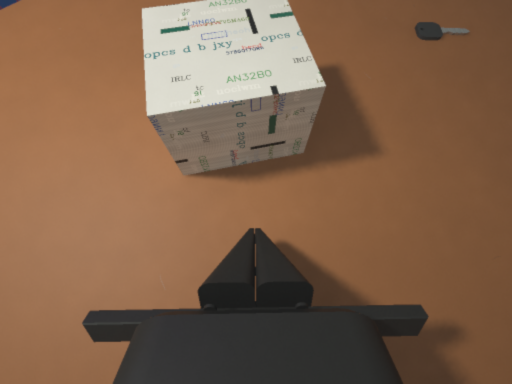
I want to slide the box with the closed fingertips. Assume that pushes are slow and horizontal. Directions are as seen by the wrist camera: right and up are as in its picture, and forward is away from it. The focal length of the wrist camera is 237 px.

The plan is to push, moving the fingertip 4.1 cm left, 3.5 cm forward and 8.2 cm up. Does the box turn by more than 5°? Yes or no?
Yes
